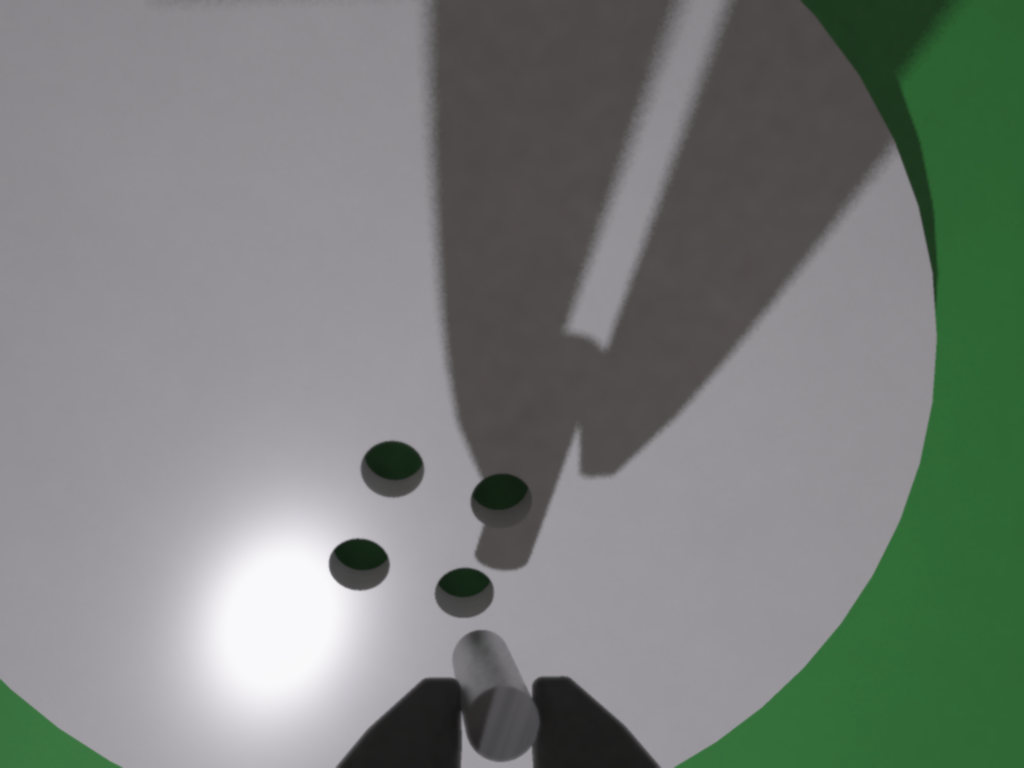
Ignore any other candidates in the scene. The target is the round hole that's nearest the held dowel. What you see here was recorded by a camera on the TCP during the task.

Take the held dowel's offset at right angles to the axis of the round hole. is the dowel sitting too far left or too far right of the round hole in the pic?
too far right
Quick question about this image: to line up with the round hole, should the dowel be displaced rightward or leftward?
It should be displaced leftward.
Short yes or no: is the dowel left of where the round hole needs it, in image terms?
No
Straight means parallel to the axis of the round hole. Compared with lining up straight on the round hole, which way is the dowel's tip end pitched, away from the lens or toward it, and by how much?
Away from the lens, 24°
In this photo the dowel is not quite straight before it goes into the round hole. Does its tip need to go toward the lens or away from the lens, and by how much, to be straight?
Toward the lens, 24°
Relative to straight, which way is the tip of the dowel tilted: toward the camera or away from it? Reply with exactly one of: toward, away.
away
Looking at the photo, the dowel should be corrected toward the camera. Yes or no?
Yes
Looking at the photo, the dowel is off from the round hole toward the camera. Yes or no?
No
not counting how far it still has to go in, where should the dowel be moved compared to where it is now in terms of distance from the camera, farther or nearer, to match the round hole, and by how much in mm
nearer, 3.1 mm
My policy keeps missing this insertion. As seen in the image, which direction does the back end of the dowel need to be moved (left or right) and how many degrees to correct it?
Left, 4 degrees
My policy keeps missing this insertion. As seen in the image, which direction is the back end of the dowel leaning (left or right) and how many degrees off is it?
Right, 4 degrees
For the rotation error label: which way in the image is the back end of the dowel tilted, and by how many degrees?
Right, 4°
